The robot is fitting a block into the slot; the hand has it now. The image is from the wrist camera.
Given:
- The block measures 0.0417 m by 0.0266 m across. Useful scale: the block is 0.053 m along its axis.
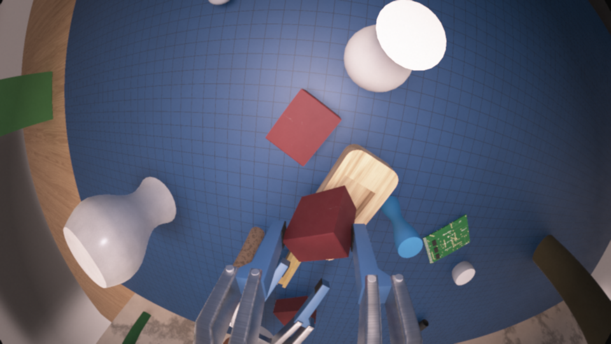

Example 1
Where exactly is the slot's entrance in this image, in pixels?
(345, 205)
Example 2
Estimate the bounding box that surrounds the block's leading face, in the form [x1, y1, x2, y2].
[302, 185, 355, 216]
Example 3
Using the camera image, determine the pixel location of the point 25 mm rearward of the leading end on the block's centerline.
(322, 222)
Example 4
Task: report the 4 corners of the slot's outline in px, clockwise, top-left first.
(345, 175), (375, 193), (345, 231), (316, 215)
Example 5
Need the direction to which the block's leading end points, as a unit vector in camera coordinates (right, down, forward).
[0.28, -0.53, 0.80]
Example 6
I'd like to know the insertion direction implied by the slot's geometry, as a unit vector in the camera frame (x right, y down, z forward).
[0.11, -0.34, 0.94]
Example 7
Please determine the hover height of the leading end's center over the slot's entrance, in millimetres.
11.3
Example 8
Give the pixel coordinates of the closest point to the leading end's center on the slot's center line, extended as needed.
(346, 211)
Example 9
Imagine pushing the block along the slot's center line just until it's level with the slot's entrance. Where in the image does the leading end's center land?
(329, 196)
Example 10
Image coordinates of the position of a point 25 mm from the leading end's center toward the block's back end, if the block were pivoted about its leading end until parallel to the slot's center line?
(328, 217)
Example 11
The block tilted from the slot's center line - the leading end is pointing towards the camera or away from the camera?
Towards
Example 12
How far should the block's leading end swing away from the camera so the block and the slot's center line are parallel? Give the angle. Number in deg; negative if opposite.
11.9
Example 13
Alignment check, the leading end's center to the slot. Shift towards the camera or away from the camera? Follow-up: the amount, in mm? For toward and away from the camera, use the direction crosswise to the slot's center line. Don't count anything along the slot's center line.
10.1 mm away
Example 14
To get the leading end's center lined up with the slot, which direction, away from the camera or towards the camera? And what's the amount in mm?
10.1 mm away
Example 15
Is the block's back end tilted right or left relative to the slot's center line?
Left
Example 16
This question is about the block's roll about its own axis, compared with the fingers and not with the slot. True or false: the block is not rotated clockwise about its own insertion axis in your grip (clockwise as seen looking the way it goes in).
True
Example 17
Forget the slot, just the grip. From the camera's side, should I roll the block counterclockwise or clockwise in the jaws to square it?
clockwise
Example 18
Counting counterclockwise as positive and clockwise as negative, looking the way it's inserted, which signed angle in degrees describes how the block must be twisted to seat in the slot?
33.6°
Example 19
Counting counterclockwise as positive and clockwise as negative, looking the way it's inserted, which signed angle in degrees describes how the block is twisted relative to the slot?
-33.6°
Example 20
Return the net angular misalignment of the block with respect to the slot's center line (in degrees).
16.8
